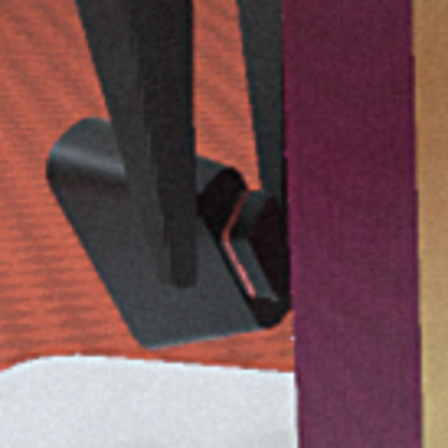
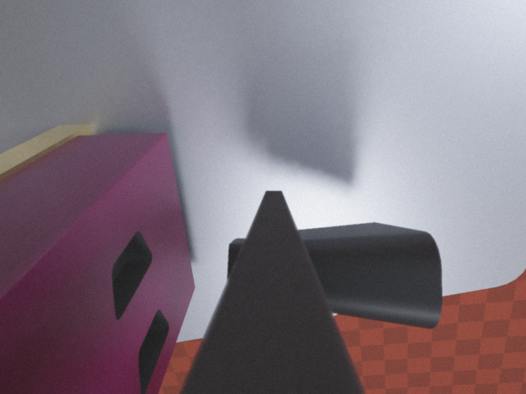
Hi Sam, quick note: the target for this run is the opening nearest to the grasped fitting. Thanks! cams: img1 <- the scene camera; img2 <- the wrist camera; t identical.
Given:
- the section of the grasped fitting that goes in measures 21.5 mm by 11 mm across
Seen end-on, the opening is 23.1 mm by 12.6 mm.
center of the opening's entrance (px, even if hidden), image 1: (368, 239)
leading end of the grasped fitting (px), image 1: (278, 252)
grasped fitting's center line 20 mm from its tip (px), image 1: (200, 243)
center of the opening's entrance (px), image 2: (132, 268)
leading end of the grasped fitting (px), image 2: (231, 261)
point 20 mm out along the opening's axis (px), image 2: (213, 268)
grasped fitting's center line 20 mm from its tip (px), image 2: (311, 262)
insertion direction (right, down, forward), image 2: [-1.00, 0.02, 0.09]
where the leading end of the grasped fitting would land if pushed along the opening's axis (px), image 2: (142, 261)
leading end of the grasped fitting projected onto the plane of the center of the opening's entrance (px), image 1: (377, 267)

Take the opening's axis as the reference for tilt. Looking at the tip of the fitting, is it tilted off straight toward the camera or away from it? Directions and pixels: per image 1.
Toward

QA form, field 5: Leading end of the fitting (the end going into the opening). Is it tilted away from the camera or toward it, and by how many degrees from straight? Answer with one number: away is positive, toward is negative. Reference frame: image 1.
-3°

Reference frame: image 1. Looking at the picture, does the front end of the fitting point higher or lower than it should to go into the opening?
higher

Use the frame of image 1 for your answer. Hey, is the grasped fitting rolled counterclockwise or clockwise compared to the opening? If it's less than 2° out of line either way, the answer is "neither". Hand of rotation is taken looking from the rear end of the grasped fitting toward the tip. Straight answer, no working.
clockwise

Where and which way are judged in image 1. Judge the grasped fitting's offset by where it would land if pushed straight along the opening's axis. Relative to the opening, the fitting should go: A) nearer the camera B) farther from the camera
A

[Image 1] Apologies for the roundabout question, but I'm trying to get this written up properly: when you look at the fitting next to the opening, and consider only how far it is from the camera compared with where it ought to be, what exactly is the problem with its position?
It's too far from the camera

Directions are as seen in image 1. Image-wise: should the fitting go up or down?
Up

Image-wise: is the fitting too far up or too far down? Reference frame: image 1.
Too far down

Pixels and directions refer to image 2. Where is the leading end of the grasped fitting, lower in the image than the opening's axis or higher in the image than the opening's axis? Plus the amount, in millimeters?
2 mm higher

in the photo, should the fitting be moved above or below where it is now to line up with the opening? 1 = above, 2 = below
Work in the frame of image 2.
2
